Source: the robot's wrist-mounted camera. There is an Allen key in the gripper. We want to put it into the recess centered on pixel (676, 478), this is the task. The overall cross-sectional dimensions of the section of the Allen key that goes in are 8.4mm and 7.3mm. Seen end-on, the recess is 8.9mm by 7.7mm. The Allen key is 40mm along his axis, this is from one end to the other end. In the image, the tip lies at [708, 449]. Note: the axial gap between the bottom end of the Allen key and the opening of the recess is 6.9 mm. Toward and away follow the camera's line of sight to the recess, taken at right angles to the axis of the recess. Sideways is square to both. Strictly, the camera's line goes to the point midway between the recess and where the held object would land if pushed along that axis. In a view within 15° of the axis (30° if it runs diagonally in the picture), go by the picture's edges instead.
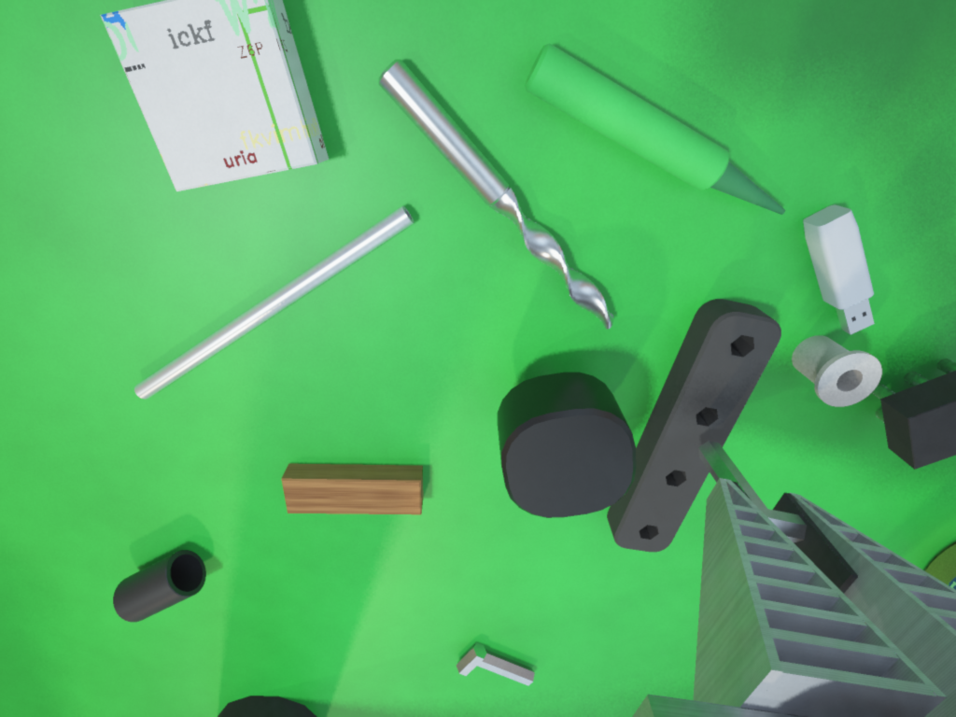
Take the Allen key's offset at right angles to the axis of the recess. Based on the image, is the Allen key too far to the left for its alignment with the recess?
No

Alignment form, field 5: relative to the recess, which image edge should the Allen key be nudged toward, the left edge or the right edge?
Left edge

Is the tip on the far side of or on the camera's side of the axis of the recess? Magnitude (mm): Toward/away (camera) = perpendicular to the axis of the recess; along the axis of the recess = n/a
Camera's side, 12.6 mm

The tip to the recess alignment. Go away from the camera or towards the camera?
Away
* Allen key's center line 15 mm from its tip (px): [727, 476]
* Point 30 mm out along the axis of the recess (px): [709, 537]
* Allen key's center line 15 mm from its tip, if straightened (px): [727, 476]
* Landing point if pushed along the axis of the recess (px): [700, 437]
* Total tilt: 0.0 degrees
